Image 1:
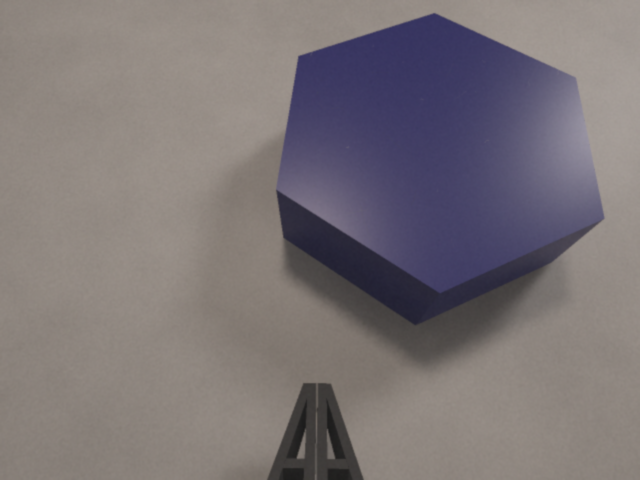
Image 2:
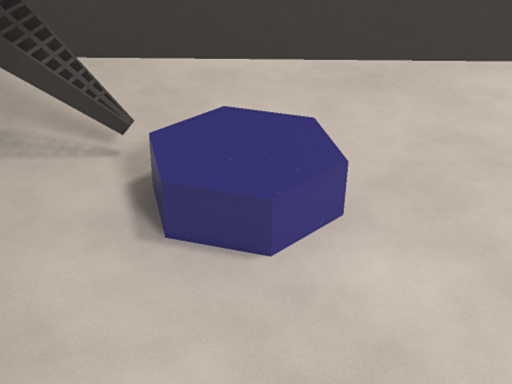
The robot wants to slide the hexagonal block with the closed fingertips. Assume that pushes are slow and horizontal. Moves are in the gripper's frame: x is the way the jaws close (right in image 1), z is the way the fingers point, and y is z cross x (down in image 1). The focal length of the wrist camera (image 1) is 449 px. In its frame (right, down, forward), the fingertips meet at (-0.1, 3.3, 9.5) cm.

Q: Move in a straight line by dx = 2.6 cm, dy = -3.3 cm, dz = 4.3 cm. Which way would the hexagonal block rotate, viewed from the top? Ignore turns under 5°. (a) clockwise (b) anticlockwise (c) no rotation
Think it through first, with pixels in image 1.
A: The push goes from (316, 395) to (416, 181).
In image 1, it goes mostly up.
The center of mass is at (425, 159).
The push's line passes through the center of mass.
Pushing up, through the center of mass, slides it with almost no turn.
Answer: c

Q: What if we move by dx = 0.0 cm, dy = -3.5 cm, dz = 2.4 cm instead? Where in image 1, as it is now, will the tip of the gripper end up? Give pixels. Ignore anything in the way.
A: (319, 198)
